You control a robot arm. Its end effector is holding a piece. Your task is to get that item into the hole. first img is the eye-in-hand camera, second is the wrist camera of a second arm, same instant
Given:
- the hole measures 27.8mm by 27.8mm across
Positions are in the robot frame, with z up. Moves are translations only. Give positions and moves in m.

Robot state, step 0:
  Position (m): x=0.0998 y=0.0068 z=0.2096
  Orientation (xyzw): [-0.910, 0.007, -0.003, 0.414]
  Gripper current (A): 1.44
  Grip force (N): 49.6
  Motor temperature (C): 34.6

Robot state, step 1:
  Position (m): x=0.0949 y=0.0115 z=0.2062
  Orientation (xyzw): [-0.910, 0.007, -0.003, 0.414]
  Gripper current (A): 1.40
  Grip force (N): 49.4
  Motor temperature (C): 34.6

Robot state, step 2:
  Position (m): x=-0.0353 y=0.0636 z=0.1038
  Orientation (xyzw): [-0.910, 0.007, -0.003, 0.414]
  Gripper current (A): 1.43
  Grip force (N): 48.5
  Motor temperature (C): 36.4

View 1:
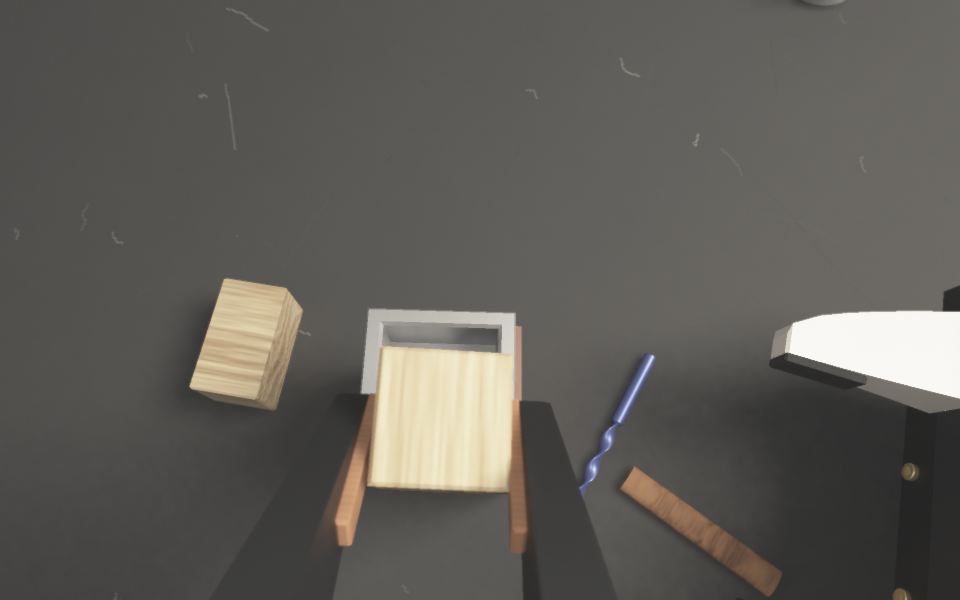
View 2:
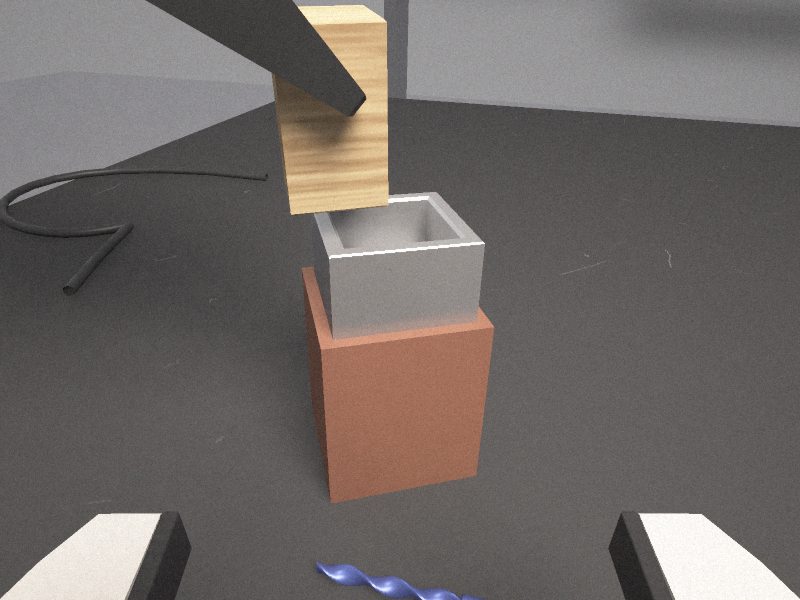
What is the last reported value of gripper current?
1.43 A

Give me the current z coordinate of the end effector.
0.1038

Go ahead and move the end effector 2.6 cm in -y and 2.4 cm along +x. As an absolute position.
x=-0.0113 y=0.0376 z=0.1038

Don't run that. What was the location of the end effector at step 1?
x=0.0949 y=0.0115 z=0.2062

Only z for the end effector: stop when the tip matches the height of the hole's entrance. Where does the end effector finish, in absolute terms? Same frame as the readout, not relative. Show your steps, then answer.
Now at x=-0.0353 y=0.0636 z=0.1038
Move by x=0.0000 y=0.0000 z=-0.0081
x: -0.0353 + 0.0000 = -0.0353
y: 0.0636 + 0.0000 = 0.0636
z: 0.1038 - 0.0081 = 0.0957
Answer: x=-0.0353 y=0.0636 z=0.0957
